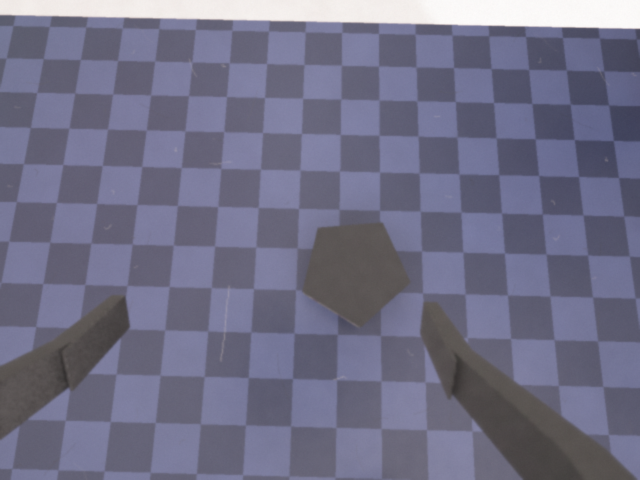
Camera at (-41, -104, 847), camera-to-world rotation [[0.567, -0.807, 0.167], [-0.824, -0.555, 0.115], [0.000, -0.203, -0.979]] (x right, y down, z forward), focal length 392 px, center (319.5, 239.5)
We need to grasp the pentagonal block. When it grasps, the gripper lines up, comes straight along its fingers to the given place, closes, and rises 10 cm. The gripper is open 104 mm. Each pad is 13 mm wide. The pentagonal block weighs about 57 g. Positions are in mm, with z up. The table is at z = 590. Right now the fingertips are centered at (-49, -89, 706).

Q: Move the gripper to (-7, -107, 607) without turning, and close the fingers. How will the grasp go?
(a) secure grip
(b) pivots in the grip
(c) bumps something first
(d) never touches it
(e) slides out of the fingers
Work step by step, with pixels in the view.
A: Open fingertips: (271, 275) and (440, 279)
Their height above the table: 17 mm
Way in: clear.
The fingers overlap it by 11 mm from their tips.
Width at the pads: 64 mm
Once gripped, the pads press on it head-on.
Weight: about 57 g
Center of mass: (353, 271)
The pads can hold that.
Answer: a

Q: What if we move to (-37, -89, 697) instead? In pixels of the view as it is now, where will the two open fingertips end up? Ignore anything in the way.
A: (157, 285) and (430, 291)

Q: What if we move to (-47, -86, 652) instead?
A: (177, 308) and (389, 313)

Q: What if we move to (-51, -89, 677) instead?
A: (157, 316) and (400, 321)

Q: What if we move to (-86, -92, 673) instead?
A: (112, 390) and (360, 395)

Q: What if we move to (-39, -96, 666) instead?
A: (195, 304) and (423, 309)

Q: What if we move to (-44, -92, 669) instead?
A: (178, 308) and (410, 313)

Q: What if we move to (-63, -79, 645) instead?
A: (150, 326) and (356, 331)

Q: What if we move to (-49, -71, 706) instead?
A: (89, 282) and (378, 288)
